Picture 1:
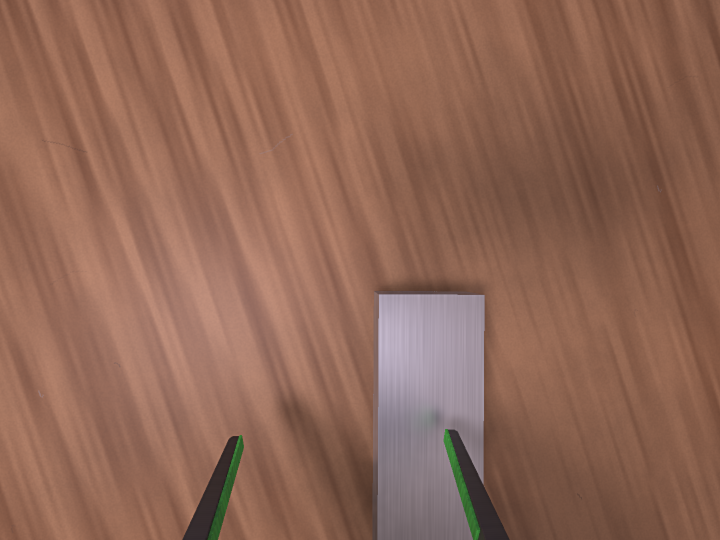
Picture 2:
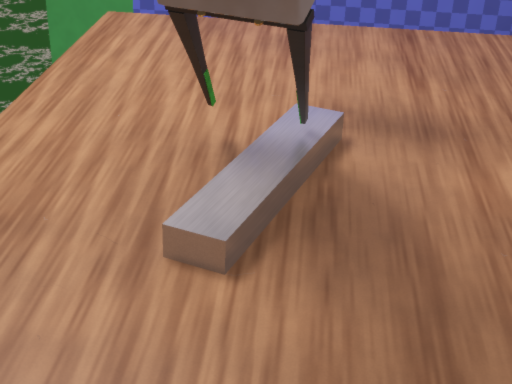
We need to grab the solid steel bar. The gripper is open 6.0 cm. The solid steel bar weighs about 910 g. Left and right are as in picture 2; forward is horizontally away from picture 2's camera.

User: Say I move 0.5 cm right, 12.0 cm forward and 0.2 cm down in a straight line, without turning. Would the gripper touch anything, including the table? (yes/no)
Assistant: no
